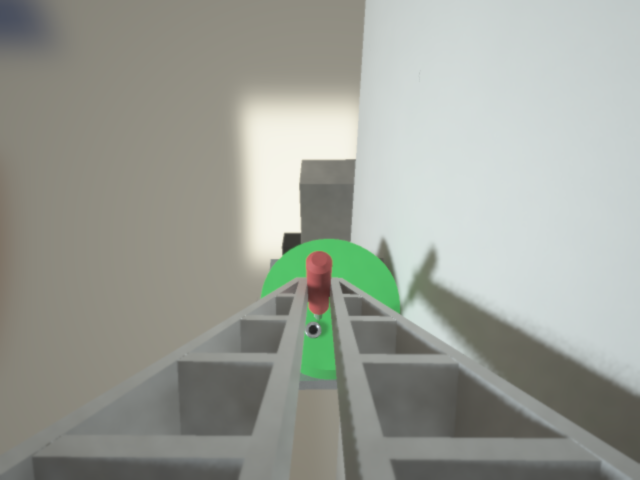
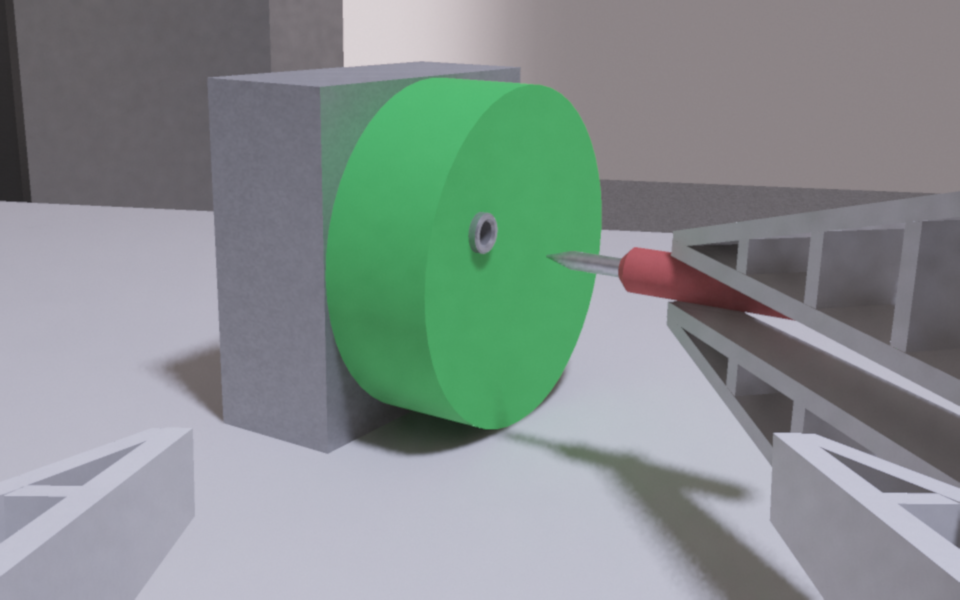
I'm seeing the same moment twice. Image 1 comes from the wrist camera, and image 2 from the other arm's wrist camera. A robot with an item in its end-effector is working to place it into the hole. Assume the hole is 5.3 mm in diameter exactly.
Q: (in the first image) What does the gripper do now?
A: Shift the item 2.9 mm to the left. Then slide it straight in.
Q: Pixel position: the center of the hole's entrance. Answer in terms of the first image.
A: x=313, y=329
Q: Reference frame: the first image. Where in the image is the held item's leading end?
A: x=318, y=319
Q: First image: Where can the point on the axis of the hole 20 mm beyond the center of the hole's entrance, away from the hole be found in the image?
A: x=312, y=316
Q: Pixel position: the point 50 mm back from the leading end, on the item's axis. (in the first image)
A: x=319, y=274
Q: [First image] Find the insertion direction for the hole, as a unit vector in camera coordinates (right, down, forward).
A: [-0.01, 0.56, 0.83]
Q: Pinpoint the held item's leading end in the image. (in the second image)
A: x=546, y=256
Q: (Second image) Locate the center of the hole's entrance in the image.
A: x=487, y=233
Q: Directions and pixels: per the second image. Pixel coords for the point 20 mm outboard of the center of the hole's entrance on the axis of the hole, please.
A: x=568, y=245
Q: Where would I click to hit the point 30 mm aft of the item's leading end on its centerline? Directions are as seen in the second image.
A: x=678, y=277
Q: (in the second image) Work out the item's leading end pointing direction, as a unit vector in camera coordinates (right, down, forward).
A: [-0.85, -0.16, 0.51]
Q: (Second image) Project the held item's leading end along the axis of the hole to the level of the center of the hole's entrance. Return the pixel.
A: x=487, y=246
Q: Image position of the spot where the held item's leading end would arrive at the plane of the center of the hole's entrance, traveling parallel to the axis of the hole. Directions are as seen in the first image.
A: x=318, y=329
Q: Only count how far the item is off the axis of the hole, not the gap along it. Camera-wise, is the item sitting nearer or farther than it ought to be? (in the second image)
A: farther
